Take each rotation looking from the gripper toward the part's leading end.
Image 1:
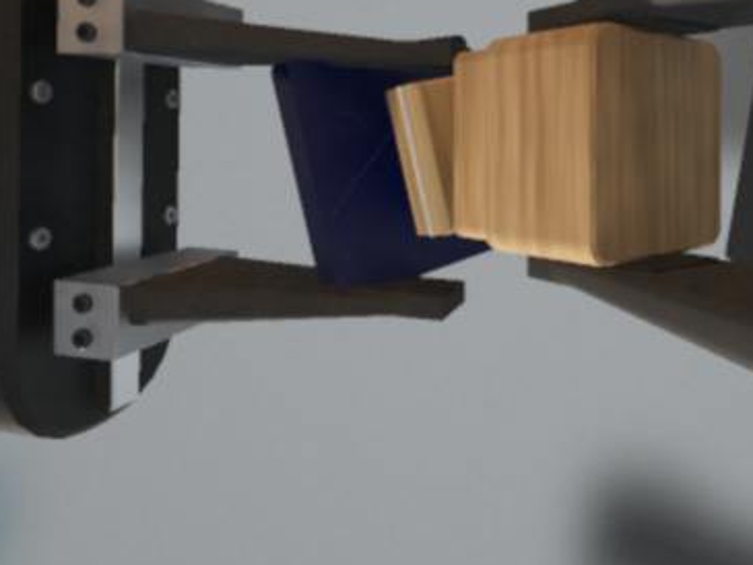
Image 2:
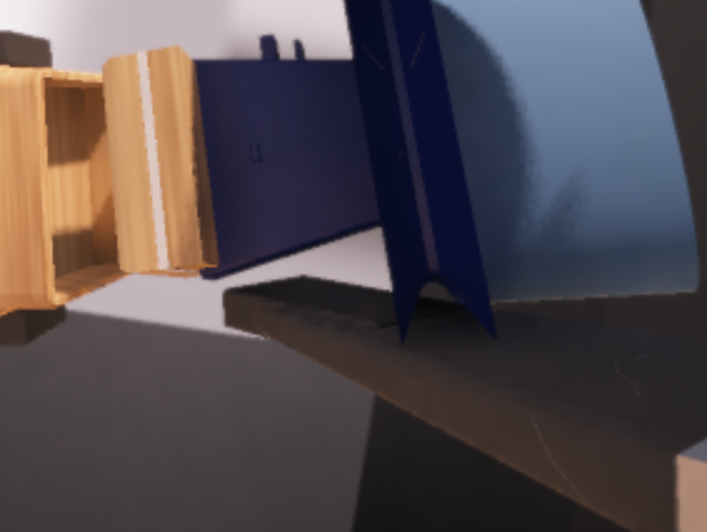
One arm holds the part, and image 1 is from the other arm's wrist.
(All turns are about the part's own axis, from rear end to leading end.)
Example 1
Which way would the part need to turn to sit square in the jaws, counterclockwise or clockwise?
Counterclockwise
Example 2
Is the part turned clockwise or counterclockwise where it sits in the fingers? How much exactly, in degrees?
12 deg clockwise
